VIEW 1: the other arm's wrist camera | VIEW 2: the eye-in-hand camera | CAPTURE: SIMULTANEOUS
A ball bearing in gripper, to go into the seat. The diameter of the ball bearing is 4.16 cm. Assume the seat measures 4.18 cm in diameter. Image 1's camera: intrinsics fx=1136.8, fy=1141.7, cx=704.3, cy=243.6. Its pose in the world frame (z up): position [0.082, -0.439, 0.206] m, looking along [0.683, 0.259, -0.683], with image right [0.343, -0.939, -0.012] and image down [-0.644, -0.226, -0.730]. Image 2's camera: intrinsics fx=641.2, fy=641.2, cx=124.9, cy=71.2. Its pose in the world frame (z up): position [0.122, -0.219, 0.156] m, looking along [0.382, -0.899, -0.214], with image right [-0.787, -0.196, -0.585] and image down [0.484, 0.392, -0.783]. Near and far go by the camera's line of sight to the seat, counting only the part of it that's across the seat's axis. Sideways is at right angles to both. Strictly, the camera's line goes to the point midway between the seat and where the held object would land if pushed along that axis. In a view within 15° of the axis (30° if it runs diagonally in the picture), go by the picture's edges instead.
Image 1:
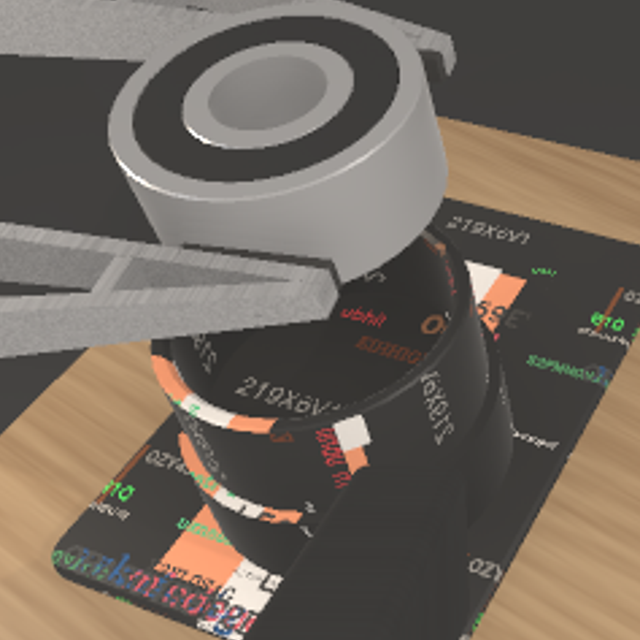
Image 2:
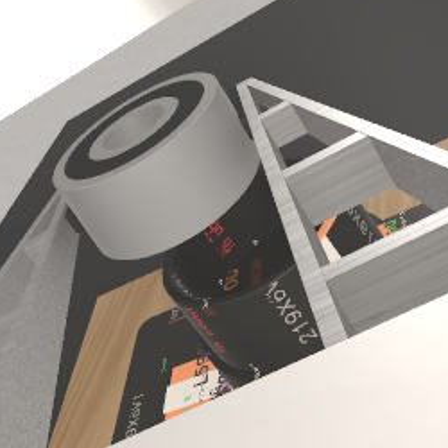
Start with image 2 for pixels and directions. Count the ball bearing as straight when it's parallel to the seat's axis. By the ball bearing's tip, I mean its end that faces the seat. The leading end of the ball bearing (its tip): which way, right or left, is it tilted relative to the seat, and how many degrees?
Left, 4°
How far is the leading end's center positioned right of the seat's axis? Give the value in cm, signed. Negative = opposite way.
-0.85
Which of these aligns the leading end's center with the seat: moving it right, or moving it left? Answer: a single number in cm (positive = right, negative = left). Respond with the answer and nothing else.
0.85
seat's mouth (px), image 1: (314, 305)
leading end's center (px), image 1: (305, 189)
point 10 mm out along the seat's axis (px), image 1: (297, 257)
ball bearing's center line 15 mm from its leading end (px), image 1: (275, 111)
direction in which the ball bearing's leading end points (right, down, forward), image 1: [0.02, 0.68, 0.73]
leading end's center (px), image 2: (176, 192)
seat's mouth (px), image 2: (246, 223)
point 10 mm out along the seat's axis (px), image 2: (222, 190)
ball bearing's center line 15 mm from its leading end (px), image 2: (140, 139)
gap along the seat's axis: 1.57 cm
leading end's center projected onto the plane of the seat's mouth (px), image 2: (215, 243)
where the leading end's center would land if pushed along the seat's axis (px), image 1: (331, 266)
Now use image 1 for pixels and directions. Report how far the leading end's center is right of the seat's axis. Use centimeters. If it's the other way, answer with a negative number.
0.42
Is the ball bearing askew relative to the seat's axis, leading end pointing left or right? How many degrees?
right, 2°
